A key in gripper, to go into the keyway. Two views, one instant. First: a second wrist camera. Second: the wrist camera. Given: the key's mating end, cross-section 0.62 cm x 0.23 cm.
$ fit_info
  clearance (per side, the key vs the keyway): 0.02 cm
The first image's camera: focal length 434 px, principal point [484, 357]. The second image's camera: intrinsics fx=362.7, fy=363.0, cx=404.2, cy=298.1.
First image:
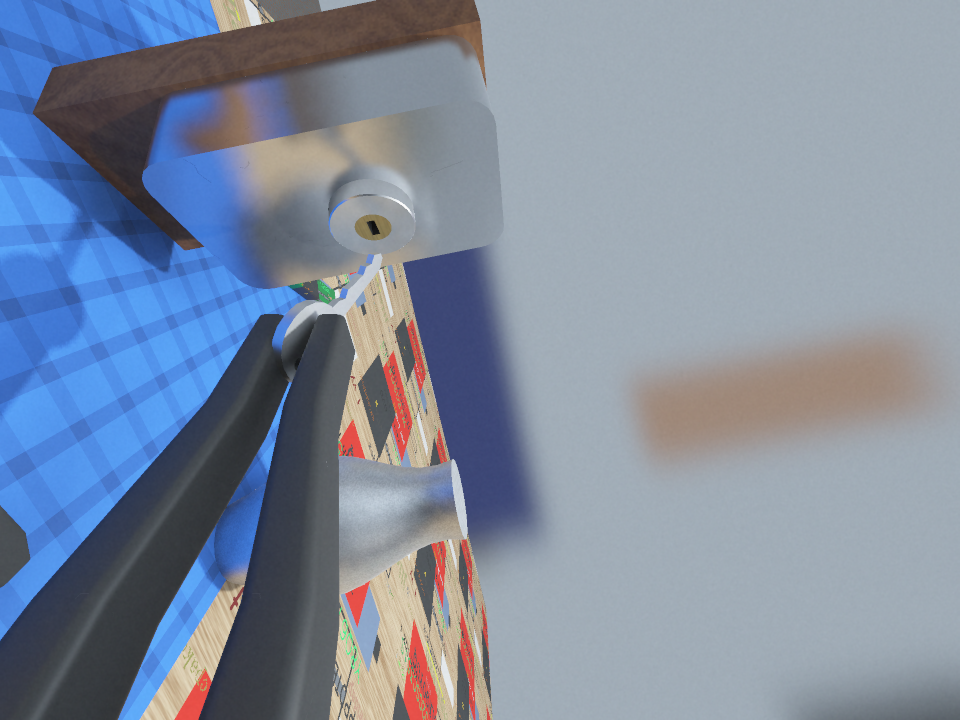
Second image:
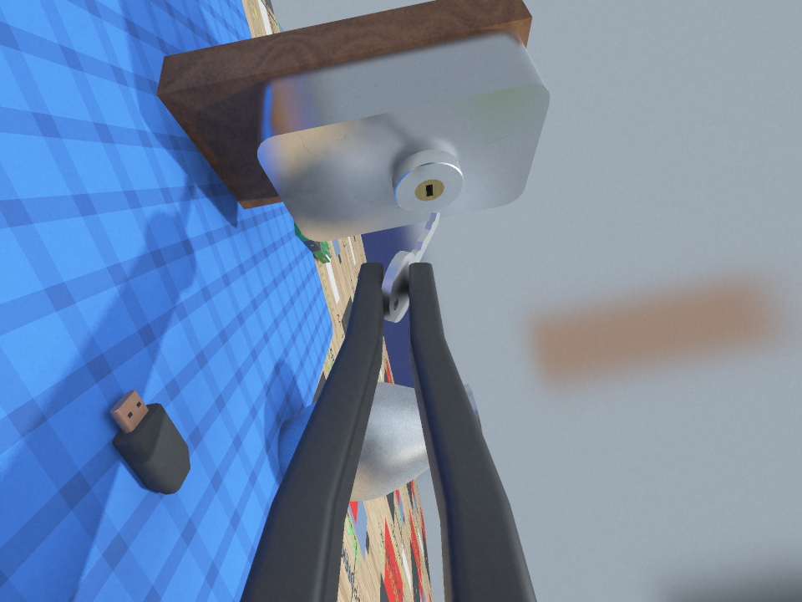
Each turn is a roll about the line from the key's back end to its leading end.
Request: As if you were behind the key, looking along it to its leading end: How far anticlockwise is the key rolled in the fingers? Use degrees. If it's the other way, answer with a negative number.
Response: 7
